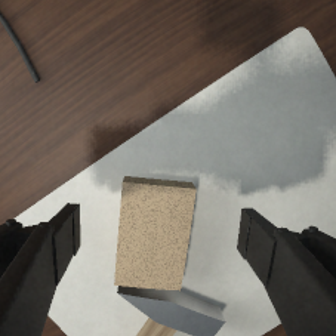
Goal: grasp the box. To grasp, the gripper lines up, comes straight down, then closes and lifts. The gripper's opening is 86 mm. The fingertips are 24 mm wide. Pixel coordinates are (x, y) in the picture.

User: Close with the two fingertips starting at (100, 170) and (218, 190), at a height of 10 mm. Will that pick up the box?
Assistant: Yes
